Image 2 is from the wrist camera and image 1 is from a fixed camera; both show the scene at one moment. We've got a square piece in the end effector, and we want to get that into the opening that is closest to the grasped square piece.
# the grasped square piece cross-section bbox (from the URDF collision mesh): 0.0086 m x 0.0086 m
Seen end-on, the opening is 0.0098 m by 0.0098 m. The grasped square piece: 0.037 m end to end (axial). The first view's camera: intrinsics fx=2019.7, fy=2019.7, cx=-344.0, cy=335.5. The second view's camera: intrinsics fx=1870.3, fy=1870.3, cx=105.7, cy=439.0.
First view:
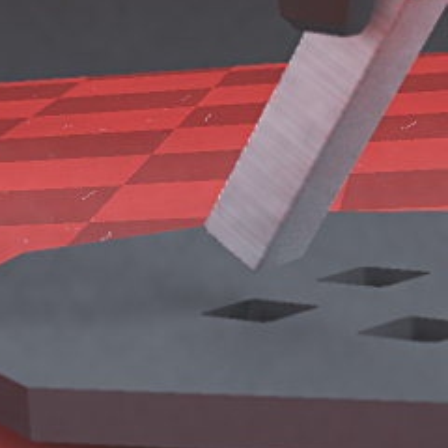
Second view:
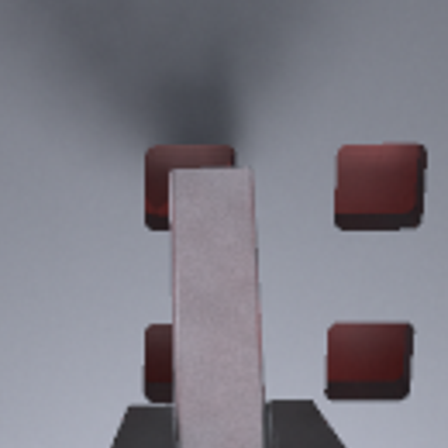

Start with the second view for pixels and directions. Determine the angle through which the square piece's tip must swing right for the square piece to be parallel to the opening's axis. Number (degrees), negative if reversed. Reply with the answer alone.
-6
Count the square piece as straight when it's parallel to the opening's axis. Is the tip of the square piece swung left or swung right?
It's swung right.
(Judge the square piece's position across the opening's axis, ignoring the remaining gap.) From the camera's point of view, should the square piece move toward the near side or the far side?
Toward the far side.
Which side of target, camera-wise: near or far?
Near.
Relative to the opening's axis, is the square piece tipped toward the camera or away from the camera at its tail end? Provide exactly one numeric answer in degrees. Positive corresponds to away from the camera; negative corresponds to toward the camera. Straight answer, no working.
34
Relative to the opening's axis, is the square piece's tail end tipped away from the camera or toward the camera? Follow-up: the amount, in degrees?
34 degrees away
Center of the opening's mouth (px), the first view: (259, 310)
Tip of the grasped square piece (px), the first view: (251, 244)
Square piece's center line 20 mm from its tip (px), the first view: (329, 100)
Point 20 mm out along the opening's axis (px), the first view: (251, 133)
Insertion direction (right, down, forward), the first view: [0.10, 0.97, 0.20]
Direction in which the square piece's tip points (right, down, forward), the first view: [-0.24, 0.74, 0.63]
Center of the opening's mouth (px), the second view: (189, 188)
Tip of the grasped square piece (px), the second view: (210, 190)
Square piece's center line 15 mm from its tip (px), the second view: (215, 310)
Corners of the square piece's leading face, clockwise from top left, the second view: (174, 168), (248, 166), (246, 211), (174, 212)
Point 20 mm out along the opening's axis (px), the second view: (199, 253)
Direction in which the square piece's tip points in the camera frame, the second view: [0.00, -0.87, 0.49]
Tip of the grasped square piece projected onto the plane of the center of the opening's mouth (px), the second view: (206, 169)
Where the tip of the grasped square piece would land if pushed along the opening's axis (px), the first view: (253, 305)
